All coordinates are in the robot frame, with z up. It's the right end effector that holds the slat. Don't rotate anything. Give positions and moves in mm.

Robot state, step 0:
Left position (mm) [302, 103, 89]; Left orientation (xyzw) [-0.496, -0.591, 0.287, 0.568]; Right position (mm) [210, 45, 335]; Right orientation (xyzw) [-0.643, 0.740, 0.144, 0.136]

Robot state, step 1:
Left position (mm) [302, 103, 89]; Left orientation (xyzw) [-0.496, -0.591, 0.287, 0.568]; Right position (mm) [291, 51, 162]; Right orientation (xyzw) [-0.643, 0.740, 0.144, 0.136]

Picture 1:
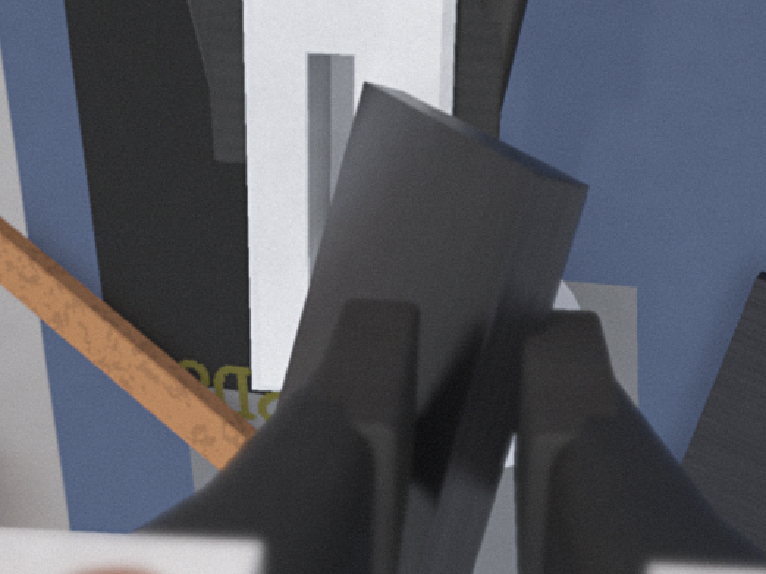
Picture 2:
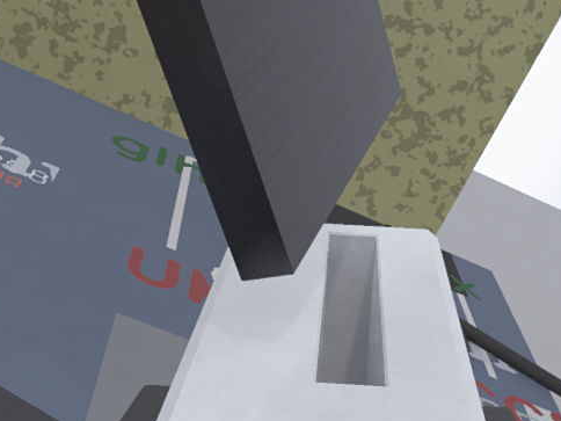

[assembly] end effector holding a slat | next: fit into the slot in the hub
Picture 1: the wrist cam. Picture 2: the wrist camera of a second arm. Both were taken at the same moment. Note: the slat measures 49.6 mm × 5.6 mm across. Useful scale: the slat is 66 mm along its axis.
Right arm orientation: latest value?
[-0.643, 0.740, 0.144, 0.136]
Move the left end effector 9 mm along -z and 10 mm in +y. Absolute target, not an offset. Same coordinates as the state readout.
[302, 113, 80]
